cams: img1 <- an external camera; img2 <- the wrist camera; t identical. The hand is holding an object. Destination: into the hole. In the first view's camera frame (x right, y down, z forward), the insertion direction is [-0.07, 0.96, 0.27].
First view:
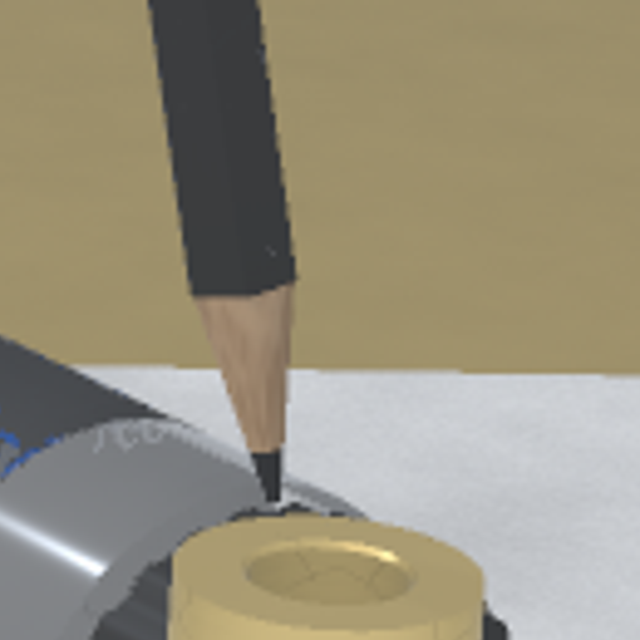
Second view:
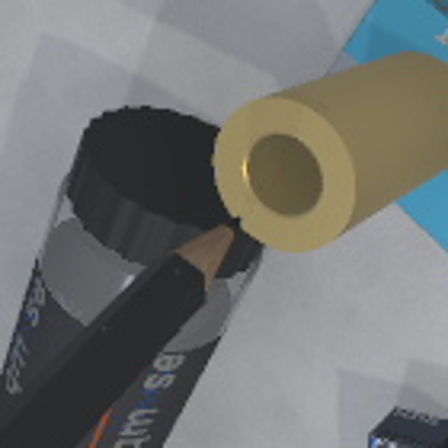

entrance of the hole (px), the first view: x=329, y=572
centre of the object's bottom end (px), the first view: x=273, y=501
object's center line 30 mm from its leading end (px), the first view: x=218, y=109
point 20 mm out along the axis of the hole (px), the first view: x=348, y=307
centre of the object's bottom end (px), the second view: x=239, y=219
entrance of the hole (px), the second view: x=281, y=176
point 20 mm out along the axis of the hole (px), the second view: x=200, y=217
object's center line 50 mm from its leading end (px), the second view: x=30, y=438
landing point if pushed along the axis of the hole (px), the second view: x=246, y=214
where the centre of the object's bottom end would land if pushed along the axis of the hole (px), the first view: x=271, y=528

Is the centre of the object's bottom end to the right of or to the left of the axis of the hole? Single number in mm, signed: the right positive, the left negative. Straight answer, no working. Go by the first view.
-4.4

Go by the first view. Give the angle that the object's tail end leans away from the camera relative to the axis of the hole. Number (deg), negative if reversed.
0

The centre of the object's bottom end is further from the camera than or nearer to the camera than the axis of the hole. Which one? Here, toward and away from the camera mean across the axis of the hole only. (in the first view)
further

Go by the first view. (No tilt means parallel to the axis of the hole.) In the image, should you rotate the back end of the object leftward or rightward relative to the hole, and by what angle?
Rightward, 11°

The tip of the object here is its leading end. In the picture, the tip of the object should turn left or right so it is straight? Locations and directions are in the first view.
left

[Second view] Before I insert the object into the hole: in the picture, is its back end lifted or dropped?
Dropped

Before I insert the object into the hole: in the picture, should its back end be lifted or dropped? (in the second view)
Lifted
